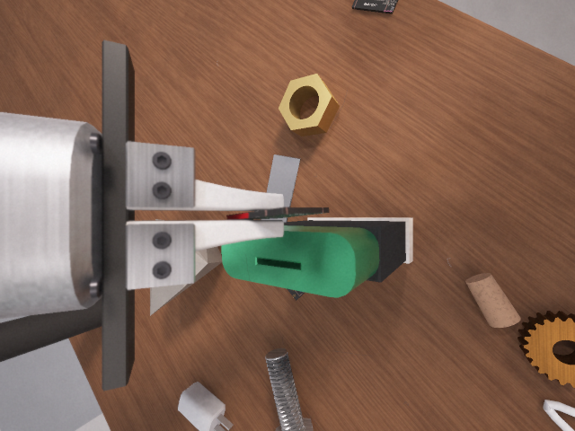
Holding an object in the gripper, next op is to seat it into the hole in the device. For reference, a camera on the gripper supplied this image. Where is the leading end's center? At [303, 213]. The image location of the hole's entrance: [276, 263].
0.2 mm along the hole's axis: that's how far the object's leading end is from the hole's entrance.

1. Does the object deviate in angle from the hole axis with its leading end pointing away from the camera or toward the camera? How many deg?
away, 0.5°
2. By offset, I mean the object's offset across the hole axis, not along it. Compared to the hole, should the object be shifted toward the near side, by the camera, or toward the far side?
Toward the far side, 19 mm.
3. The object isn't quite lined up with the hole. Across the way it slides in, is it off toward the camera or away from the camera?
toward
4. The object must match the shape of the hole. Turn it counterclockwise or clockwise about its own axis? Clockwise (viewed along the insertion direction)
clockwise
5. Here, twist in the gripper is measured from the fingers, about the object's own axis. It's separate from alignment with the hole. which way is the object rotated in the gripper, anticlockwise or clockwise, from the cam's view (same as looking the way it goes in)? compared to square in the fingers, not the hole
anticlockwise
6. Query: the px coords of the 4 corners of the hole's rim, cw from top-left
[256, 258], [299, 263], [299, 270], [256, 264]
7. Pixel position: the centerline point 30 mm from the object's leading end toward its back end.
[256, 214]
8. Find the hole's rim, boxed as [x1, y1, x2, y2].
[256, 258, 299, 270]
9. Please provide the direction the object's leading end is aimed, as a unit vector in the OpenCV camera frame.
[0.56, -0.02, 0.83]
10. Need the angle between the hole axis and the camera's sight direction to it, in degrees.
38.8°
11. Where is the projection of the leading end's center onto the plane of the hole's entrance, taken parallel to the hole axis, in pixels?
[303, 213]
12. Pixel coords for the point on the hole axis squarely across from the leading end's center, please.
[276, 264]
